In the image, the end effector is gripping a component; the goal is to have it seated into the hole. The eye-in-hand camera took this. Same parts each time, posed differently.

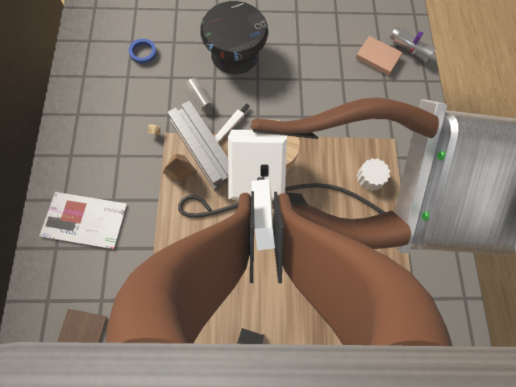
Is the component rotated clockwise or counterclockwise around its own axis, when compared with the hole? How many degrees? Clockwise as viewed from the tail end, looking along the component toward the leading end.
Counterclockwise, 8°
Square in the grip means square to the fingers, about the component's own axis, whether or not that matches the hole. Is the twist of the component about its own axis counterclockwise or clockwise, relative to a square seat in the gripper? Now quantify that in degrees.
Counterclockwise, 8°
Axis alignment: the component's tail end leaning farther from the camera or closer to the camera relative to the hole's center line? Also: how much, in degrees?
Closer, 3°

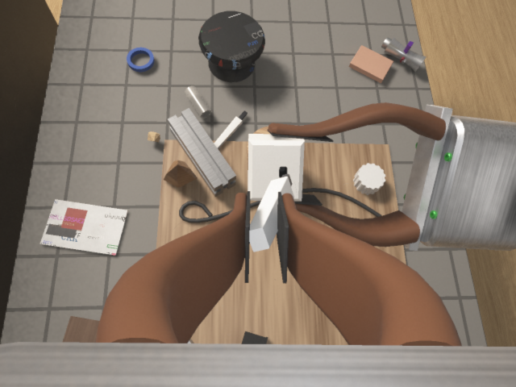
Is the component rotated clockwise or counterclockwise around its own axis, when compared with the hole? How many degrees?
Counterclockwise, 20°
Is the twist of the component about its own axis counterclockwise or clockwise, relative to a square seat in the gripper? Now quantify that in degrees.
Counterclockwise, 20°
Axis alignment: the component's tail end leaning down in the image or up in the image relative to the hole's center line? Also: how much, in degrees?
0°

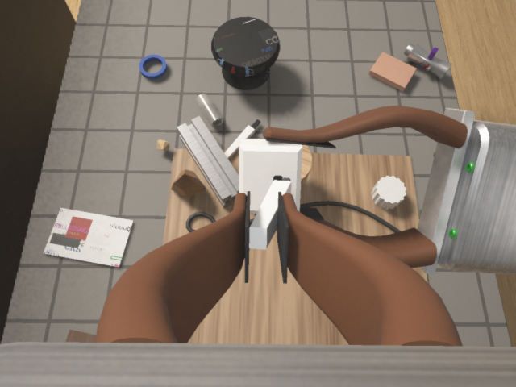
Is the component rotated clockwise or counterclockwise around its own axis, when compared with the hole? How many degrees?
0°
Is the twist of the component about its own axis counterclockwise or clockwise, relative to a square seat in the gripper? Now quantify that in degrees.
0°
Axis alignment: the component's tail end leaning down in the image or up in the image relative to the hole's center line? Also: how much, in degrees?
0°

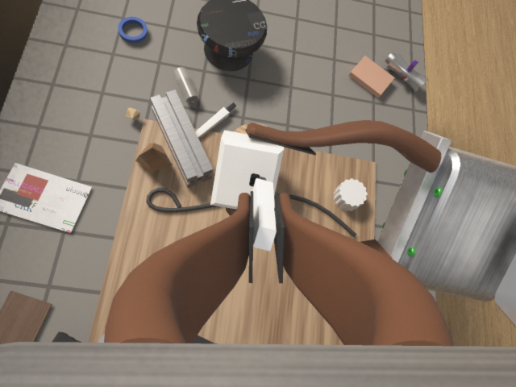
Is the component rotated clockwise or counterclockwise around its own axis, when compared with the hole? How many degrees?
Clockwise, 5°
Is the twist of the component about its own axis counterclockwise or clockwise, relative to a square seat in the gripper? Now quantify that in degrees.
Clockwise, 14°
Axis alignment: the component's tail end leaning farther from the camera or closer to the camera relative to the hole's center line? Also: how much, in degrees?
Closer, 3°

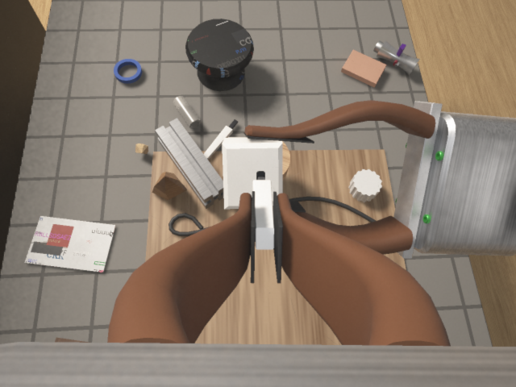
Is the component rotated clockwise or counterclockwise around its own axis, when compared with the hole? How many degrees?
Clockwise, 2°
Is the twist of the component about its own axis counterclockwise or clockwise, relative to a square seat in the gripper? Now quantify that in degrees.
0°
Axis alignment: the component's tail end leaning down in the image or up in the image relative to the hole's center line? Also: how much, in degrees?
0°

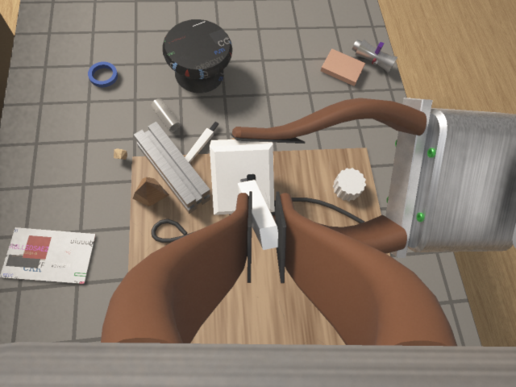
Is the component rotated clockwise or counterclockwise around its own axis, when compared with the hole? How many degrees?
Counterclockwise, 7°
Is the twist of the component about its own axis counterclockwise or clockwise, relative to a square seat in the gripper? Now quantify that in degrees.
Counterclockwise, 10°
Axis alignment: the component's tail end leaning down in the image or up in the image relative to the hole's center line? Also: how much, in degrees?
0°

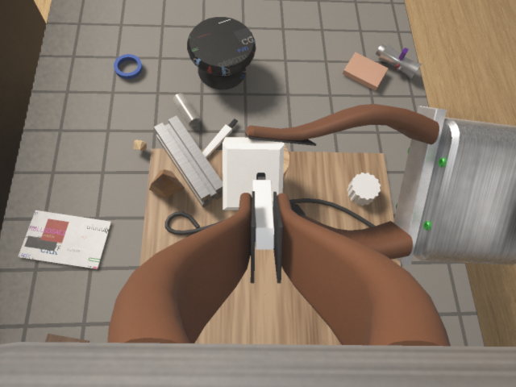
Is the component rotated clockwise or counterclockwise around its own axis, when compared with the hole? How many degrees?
0°
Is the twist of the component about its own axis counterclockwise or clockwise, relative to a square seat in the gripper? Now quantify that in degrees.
0°
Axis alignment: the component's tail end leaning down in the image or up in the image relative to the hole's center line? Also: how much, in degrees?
0°
